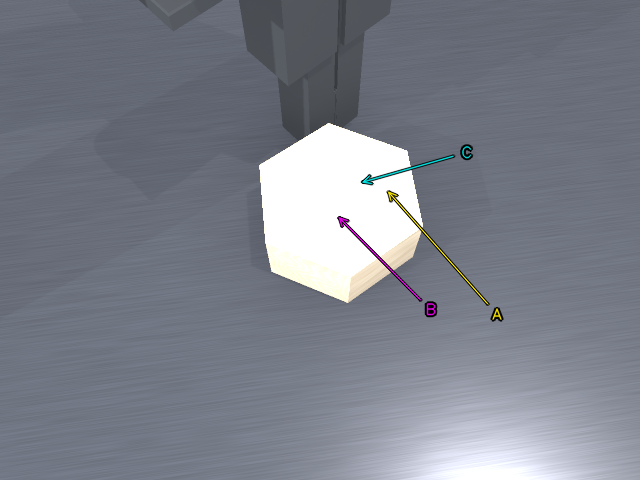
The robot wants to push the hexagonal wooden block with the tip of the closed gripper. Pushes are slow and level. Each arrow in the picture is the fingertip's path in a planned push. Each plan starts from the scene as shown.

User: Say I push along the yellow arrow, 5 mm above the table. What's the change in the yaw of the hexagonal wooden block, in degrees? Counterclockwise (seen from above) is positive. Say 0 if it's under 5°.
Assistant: 30

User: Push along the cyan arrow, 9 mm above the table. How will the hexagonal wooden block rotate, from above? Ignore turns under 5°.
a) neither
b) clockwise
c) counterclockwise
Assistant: c
